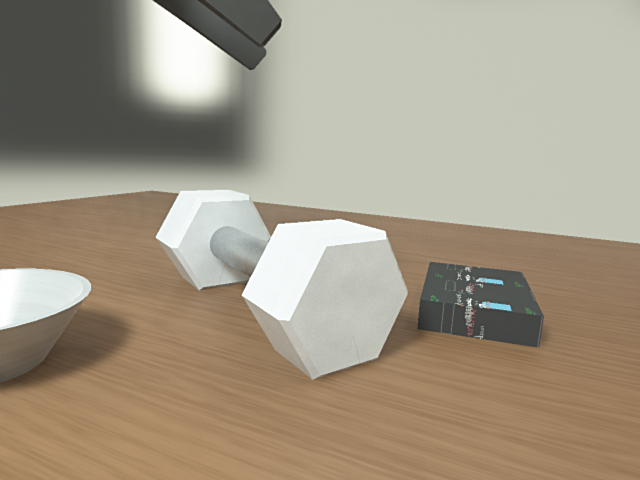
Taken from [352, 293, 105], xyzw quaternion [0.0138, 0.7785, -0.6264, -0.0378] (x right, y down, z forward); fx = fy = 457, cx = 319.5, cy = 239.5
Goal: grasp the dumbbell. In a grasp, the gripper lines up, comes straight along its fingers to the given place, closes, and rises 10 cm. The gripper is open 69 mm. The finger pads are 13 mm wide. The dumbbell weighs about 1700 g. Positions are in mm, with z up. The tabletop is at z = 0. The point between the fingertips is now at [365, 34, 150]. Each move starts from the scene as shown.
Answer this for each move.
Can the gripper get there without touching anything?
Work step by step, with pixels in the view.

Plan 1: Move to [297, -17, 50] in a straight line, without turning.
Path of the gripper's tip: [265, 51] to [364, 222]
Height above the table: 150 mm to 50 mm
Nothing is in the way.
Answer: Yes.

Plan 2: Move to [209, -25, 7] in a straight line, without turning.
Path of the gripper's tip: [265, 51] to [476, 281]
Height above the table: 150 mm to 7 mm
After 196 mm, a finger hits the deck of cards at [476, 283].
Answer: No.
